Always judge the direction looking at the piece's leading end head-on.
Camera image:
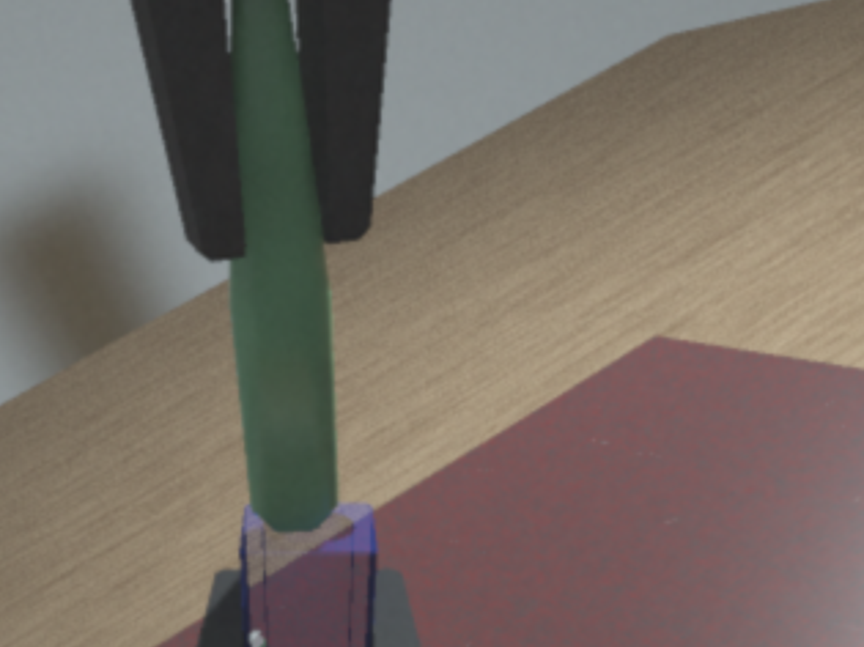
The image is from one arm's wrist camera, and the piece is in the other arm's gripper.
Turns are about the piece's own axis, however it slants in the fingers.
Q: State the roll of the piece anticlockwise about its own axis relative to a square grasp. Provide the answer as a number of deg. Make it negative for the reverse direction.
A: 18

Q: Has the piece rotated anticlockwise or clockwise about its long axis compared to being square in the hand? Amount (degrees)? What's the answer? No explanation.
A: Anticlockwise, 18°
